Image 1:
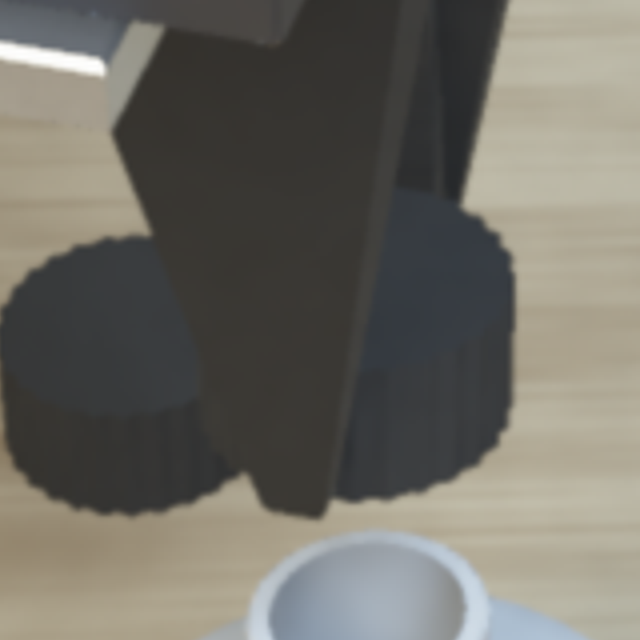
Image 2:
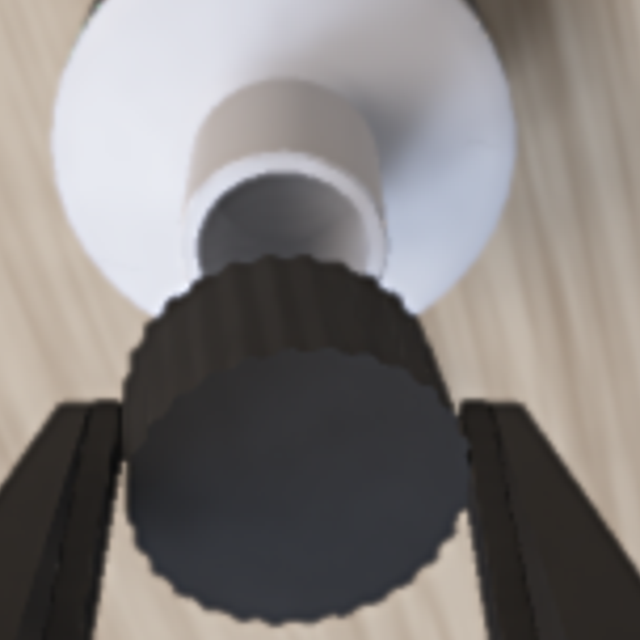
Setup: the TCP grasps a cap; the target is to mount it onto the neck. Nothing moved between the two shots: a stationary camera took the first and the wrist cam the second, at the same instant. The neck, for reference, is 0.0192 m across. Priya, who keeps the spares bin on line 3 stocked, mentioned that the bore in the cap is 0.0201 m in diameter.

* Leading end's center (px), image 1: (356, 406)
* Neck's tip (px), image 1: (367, 613)
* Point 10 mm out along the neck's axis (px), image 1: (363, 524)
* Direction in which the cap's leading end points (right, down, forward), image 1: [-0.10, 0.86, 0.50]
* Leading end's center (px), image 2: (280, 394)
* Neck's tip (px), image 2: (282, 251)
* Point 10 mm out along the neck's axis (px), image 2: (282, 306)
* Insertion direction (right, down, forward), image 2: [0.00, -0.46, 0.89]
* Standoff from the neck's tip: 23.2 mm
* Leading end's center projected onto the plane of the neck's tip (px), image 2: (281, 251)
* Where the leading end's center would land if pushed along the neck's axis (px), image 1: (368, 614)
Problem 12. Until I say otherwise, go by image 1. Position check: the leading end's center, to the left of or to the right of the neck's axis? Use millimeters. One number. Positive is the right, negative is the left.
0.0
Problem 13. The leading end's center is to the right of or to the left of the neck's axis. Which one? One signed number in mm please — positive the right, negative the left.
0.0
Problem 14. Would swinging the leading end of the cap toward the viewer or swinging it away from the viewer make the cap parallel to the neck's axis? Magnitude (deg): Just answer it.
Away, 6°
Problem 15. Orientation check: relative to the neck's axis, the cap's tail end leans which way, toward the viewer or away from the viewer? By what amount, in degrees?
Away, 6°
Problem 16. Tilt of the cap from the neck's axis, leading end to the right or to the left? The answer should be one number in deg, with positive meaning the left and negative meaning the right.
3
